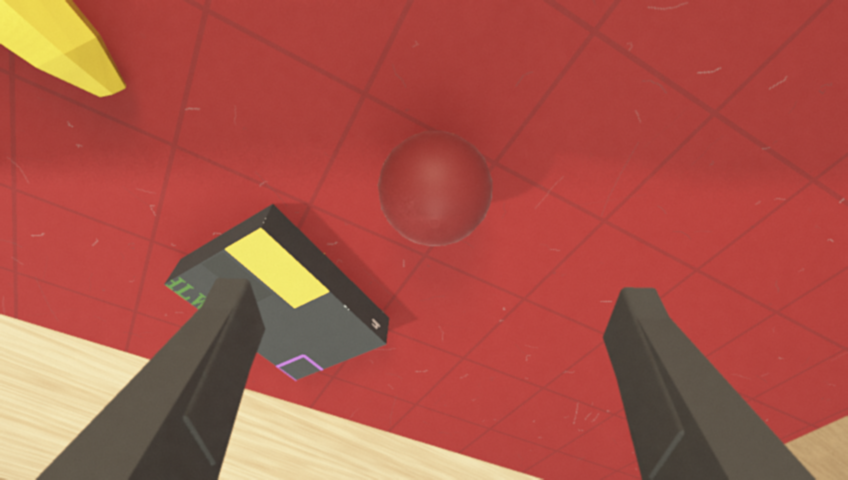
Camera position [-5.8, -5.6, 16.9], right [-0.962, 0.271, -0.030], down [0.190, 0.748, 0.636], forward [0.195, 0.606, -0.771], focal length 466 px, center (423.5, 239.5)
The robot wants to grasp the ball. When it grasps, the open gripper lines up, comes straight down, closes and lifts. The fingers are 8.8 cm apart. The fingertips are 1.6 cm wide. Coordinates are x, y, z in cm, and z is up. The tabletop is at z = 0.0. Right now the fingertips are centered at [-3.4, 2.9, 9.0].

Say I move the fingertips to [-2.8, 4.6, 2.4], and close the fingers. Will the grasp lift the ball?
Yes.
